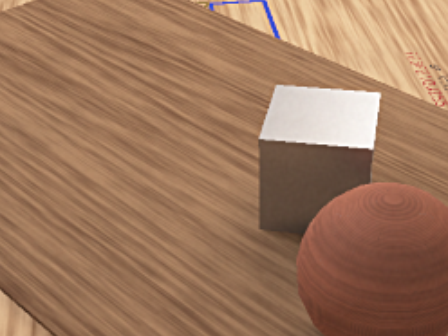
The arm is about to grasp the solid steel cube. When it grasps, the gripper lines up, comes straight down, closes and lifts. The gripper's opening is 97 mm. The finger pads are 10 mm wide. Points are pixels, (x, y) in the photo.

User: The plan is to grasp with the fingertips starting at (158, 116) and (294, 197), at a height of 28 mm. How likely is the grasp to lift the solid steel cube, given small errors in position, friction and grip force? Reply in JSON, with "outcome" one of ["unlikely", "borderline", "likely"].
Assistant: {"outcome": "unlikely"}
